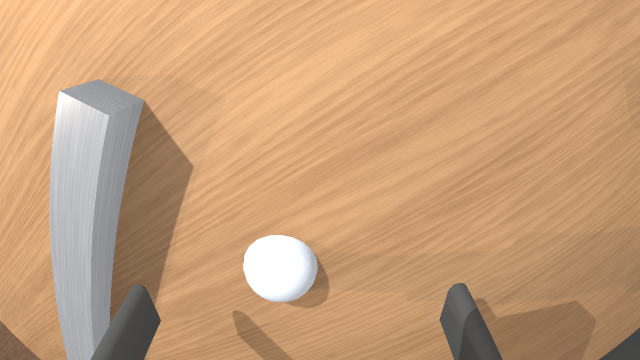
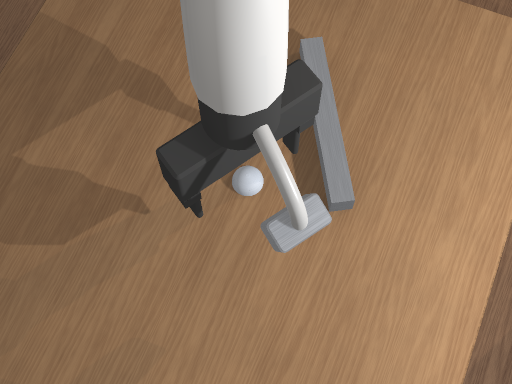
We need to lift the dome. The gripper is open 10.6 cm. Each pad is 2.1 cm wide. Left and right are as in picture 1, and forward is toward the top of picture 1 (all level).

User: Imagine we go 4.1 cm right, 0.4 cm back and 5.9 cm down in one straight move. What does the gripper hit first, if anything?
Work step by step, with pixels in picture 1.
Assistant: Path of the gripper's tip: [294, 310] to [382, 227]
Height above the table: 3.2 cm to -2.7 cm
After 4.0 cm, a finger hits the table at [477, 235].
Answer: The table
